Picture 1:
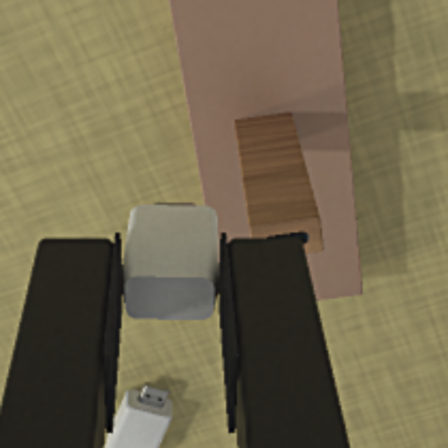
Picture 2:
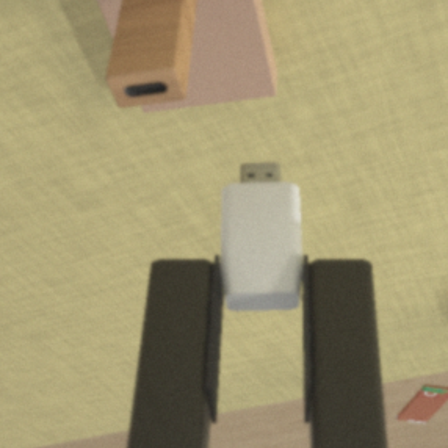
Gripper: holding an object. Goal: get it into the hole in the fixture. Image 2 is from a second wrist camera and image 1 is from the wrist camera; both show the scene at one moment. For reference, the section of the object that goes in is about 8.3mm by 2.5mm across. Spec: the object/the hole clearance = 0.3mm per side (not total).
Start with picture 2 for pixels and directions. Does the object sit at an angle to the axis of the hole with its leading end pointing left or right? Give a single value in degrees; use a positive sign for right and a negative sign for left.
-3
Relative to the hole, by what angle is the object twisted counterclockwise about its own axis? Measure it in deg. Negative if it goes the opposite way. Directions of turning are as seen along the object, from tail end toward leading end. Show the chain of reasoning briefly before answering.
Across its leading end, its midline runs from (240, 165) to (280, 165)
Matched to the hole, that would run from (240, 167) to (280, 163)
So it's rolled about 9° clockwise
=> -9
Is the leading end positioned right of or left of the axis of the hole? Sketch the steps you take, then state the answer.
Leading end at (260, 165), hole at (145, 89)
Gap along the axis ≈ 8.2 mm
Pushed straight in, it lands at (261, 137)
Its miss has a component of 118.8 px right
Scale that way ≈ 4.96 px/mm
Offset = 118.8 / 4.96 = 24.0 mm
=> Right
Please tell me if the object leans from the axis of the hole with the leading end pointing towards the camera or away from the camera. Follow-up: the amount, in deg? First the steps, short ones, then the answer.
Leading end at (260, 165)
30 mm back along its center line: (262, 297)
If it were straight, that would be at (257, 286)
The difference has a component of 11.0 px away from the camera
At about 3.14 px/mm, that's 11.0 / 3.14 = 3.5 mm
Its tail end leans asin(3.5 / 30) = 7° that way, so its leading end points towards the camera
=> Towards, 7°
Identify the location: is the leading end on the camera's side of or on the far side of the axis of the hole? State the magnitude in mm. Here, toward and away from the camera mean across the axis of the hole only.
Far side, 9.4 mm
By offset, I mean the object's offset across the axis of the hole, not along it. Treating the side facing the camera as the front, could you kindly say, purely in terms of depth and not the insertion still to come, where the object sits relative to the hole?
Behind it
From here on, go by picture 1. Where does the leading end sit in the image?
(174, 207)
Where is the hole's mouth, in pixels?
(286, 240)
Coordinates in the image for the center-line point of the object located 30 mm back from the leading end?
(169, 295)
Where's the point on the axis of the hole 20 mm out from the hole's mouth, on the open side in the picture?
(300, 305)
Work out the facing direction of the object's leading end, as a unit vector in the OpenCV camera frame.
[0.03, -0.33, 0.94]
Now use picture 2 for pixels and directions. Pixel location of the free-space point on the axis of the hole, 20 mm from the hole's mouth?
(133, 163)
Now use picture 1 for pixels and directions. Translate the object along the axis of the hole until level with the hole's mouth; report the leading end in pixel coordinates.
(174, 184)
